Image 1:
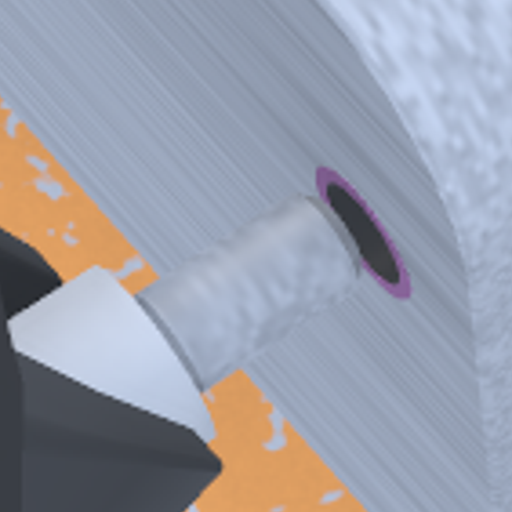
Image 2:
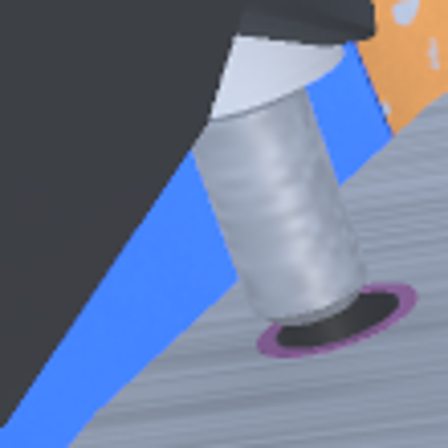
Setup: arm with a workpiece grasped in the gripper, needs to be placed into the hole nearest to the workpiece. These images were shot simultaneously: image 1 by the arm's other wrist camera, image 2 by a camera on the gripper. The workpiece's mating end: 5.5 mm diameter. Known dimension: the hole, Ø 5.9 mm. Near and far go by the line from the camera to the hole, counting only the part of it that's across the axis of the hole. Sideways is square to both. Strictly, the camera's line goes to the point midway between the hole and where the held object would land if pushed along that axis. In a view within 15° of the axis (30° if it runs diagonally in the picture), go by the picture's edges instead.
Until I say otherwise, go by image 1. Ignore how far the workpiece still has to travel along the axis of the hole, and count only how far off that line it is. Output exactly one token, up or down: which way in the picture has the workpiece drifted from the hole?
up
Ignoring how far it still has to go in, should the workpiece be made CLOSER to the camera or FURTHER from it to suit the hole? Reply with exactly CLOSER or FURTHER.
FURTHER
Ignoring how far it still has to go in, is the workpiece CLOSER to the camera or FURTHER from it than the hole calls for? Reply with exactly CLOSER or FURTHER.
CLOSER
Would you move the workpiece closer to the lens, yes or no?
No
